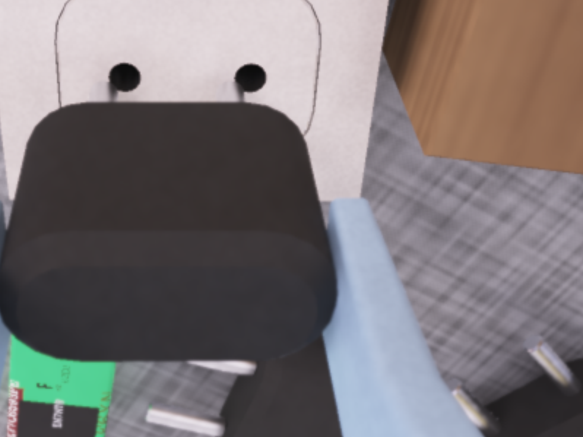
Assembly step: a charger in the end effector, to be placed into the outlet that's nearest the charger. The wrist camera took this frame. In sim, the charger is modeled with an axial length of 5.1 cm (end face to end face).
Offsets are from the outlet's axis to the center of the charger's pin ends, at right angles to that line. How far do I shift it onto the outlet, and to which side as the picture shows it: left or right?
3 mm to the right
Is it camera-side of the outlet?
No.
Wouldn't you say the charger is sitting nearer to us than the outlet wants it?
No
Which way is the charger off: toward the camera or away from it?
Away from the camera, 2 mm.
